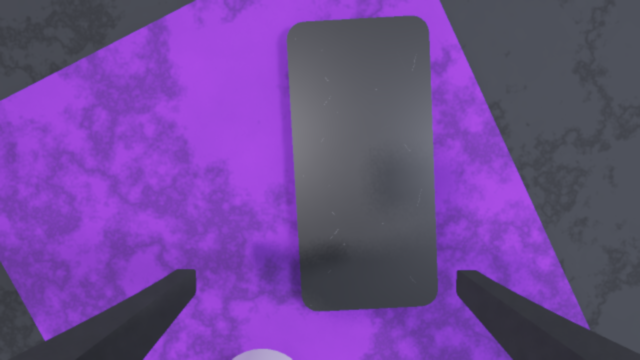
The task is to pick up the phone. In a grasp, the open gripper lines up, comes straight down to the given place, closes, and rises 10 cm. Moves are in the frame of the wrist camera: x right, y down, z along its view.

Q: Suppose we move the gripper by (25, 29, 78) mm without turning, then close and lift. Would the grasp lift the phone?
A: Yes

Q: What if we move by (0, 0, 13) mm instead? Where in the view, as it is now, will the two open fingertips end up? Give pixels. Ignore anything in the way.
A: (207, 271) and (444, 272)

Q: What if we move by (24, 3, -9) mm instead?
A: (253, 296) and (531, 297)

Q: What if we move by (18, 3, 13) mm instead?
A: (251, 278) and (488, 278)

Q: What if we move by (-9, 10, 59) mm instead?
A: (216, 269) and (398, 270)
